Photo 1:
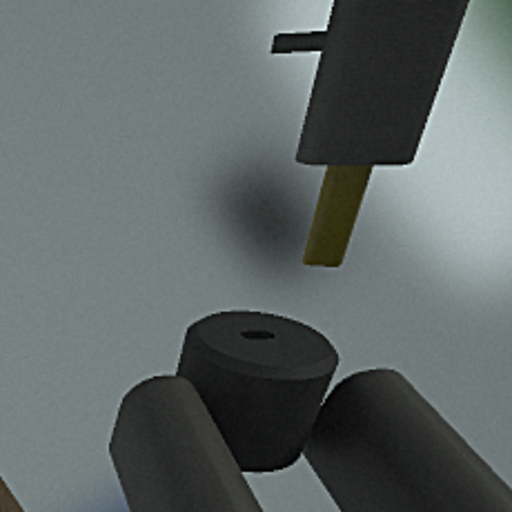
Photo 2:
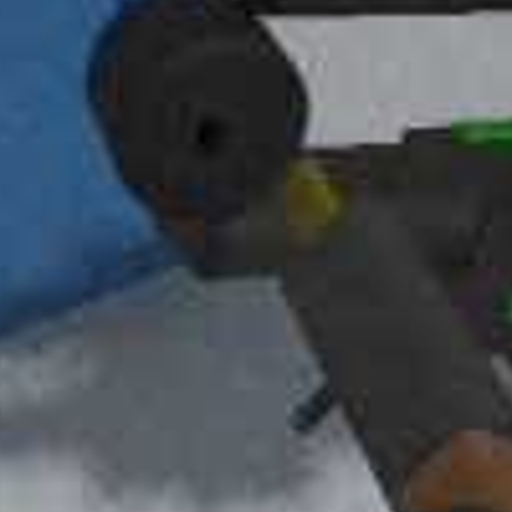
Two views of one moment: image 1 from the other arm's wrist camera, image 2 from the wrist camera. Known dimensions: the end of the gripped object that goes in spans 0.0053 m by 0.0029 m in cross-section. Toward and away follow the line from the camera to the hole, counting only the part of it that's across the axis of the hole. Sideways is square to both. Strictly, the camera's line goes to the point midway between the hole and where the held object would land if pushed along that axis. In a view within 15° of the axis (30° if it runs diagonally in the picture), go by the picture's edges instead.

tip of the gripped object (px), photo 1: (321, 262)
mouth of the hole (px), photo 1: (257, 334)
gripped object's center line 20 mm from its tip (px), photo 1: (364, 115)
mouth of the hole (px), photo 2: (208, 141)
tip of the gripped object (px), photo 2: (294, 177)
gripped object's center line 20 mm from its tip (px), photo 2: (354, 283)
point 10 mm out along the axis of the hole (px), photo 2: (229, 180)
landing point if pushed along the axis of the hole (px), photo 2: (258, 120)
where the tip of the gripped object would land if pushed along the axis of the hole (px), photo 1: (290, 349)

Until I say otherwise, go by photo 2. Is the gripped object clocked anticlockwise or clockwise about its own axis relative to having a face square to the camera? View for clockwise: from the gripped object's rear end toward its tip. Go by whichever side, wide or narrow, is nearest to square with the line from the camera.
anticlockwise

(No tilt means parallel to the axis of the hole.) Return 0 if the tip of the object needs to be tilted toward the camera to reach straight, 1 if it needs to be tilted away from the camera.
1

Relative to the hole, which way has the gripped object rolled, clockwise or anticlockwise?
clockwise

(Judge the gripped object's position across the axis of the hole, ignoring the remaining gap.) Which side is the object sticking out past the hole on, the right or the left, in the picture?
right

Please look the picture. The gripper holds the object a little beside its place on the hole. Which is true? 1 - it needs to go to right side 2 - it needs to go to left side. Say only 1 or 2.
2
